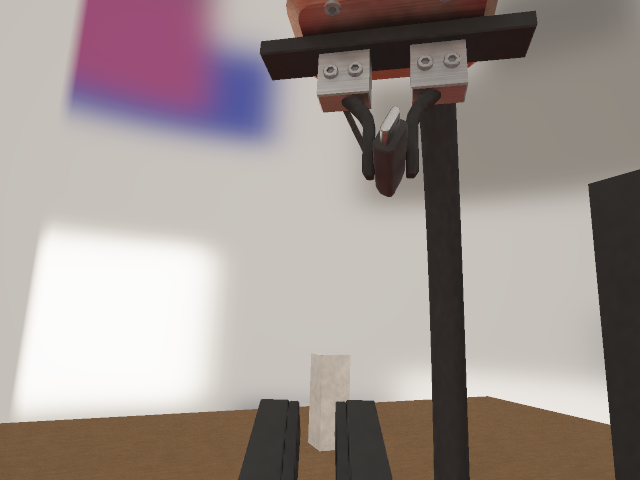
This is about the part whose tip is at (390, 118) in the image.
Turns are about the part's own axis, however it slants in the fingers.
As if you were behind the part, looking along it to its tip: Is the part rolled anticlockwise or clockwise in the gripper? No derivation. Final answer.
Anticlockwise
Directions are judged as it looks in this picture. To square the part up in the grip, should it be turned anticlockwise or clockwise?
Anticlockwise
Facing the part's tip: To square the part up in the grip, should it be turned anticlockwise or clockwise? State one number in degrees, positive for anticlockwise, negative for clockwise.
27
